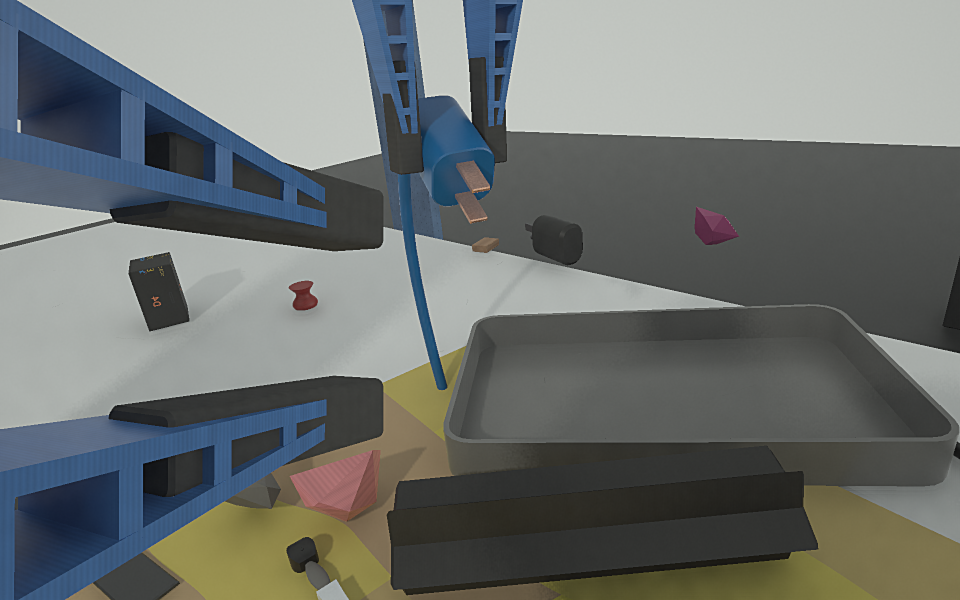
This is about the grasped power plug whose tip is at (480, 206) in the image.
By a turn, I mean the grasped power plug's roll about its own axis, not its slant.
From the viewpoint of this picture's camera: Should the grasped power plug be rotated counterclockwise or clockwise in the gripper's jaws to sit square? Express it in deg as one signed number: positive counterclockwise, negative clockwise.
-6

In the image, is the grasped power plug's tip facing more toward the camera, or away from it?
toward

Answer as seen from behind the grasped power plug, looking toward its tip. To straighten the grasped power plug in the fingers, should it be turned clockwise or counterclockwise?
counterclockwise
